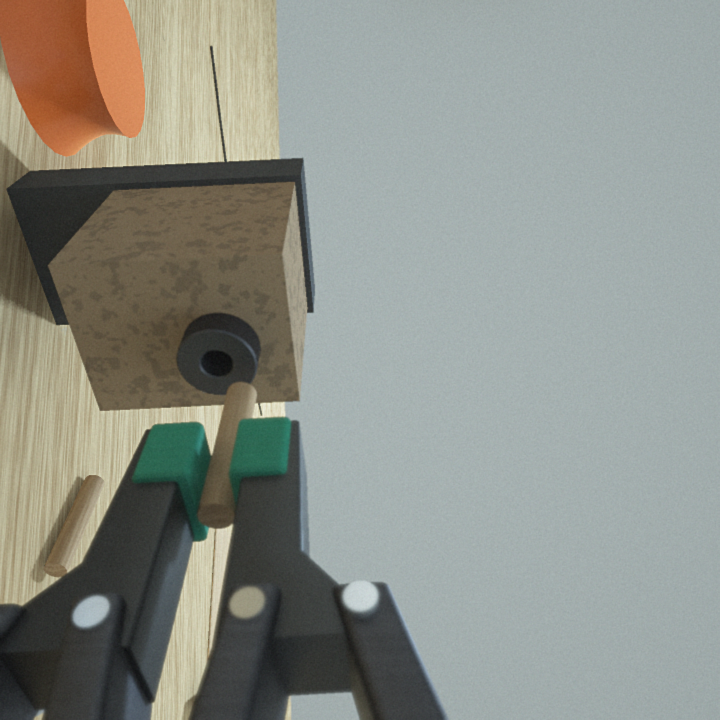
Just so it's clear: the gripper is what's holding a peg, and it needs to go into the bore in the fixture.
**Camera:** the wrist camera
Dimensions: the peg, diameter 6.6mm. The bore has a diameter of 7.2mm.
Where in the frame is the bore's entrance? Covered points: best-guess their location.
[216, 364]
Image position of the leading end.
[241, 393]
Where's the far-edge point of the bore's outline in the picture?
[213, 376]
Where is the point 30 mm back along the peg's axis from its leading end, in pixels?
[221, 493]
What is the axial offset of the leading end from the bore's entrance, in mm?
4.5 mm
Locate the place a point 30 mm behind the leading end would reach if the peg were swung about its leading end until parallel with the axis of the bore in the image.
[221, 493]
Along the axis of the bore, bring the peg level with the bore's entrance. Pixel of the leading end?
[244, 381]
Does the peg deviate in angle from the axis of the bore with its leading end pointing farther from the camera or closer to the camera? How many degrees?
0.0°
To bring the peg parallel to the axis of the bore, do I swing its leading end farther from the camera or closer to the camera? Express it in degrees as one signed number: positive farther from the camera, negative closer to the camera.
0.0
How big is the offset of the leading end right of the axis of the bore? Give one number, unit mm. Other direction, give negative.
6.9
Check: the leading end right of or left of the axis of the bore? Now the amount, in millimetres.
right, 6.9 mm
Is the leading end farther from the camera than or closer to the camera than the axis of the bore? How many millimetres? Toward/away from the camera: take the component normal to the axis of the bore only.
farther, 3.1 mm
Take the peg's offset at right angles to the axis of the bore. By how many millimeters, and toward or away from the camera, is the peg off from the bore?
3.1 mm away from the camera.
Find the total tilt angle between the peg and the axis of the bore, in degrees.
0.0°
